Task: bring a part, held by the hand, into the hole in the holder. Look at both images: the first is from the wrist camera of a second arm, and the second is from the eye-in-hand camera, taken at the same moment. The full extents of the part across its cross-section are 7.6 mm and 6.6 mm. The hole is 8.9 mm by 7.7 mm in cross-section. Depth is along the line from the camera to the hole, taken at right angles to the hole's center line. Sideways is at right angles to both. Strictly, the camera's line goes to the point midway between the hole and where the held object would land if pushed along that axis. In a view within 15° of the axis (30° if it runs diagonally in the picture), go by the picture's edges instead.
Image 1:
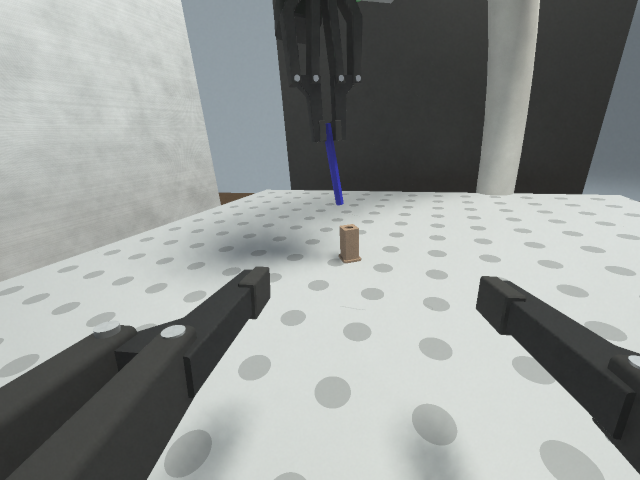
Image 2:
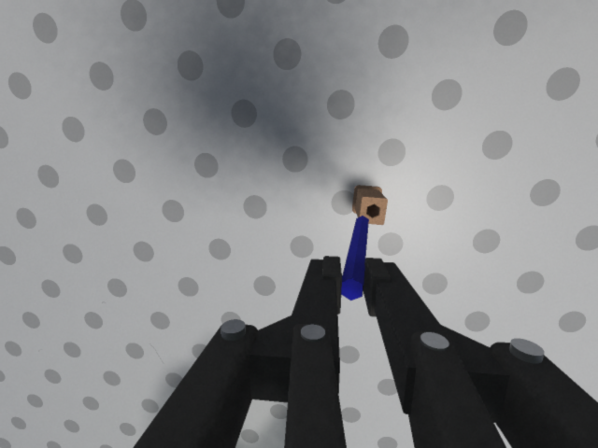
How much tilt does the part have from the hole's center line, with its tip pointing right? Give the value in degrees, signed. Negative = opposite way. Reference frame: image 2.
+7
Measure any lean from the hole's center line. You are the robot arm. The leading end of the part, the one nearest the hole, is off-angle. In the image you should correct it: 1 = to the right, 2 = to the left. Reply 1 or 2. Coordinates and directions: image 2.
2
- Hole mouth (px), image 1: [348, 227]
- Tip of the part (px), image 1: [339, 204]
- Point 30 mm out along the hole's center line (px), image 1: [348, 197]
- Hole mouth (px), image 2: [373, 211]
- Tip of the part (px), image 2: [362, 222]
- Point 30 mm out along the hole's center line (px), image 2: [381, 225]
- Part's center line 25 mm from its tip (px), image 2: [359, 237]
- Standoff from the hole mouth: 24.7 mm
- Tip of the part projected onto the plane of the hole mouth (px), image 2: [358, 211]
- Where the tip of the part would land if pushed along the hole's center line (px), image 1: [340, 228]
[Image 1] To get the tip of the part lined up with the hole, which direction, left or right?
Right
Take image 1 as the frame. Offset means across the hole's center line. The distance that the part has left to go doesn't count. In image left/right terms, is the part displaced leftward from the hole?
Yes
